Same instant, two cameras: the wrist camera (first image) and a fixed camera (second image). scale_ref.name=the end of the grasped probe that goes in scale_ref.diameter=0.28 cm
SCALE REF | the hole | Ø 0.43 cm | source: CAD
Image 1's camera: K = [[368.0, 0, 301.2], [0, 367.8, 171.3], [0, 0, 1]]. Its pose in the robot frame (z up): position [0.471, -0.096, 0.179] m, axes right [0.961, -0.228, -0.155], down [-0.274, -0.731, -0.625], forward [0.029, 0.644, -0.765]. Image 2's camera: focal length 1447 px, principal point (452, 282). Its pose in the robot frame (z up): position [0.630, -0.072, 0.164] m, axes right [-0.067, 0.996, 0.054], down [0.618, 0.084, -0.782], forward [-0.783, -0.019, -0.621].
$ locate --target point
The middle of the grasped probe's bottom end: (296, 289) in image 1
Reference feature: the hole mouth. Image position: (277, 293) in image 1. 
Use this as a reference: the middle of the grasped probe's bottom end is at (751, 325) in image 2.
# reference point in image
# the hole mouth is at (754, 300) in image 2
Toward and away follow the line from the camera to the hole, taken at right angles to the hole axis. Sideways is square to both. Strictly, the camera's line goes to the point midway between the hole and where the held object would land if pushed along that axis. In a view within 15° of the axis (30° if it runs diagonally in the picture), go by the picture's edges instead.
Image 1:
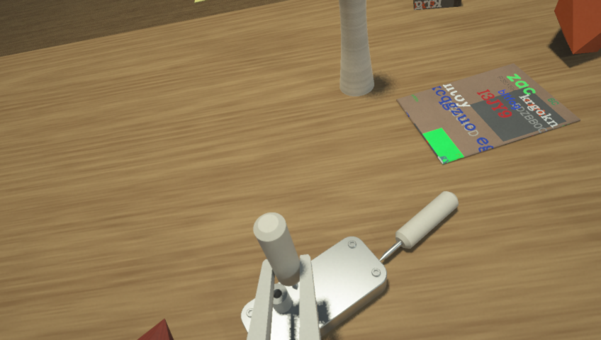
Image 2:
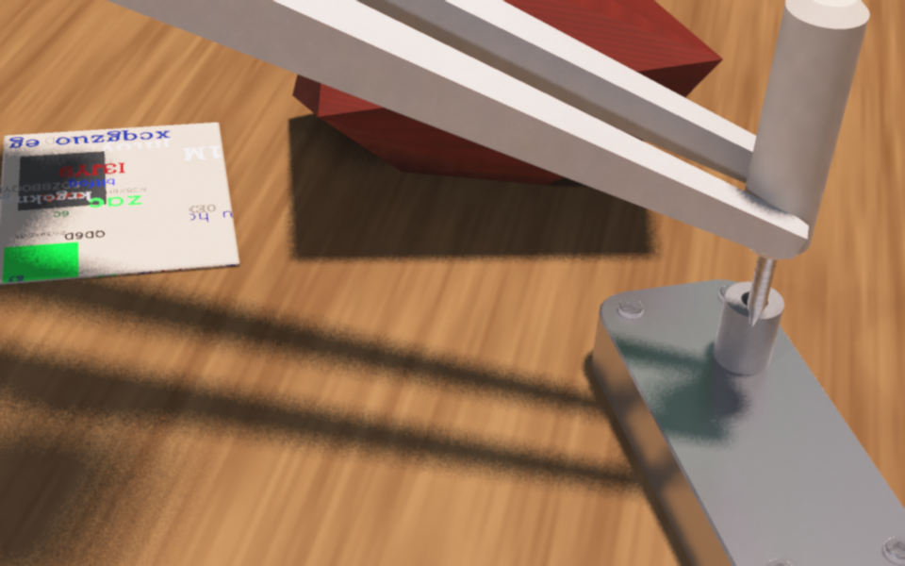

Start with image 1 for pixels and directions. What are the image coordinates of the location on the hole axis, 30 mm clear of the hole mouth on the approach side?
(260, 263)
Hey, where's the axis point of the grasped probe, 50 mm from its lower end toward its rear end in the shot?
(271, 231)
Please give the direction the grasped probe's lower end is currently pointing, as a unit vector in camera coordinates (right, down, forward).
[0.16, 0.63, 0.76]
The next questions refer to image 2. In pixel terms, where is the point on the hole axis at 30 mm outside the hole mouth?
(793, 138)
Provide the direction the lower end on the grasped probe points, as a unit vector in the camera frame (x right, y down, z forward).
[-0.05, 0.78, 0.62]
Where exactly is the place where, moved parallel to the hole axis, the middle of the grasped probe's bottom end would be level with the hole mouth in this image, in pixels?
(749, 336)
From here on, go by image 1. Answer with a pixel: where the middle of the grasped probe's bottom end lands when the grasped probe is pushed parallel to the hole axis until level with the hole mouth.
(297, 291)
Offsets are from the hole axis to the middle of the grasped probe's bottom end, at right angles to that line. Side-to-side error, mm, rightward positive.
8 mm
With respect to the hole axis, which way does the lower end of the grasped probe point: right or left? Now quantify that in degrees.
0°
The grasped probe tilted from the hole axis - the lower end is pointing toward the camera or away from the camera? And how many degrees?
0°
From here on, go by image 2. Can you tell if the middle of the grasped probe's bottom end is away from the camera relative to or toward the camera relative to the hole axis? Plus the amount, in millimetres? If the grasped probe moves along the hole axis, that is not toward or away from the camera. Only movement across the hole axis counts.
Toward, 9 mm
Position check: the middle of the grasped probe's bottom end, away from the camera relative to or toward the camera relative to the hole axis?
Toward
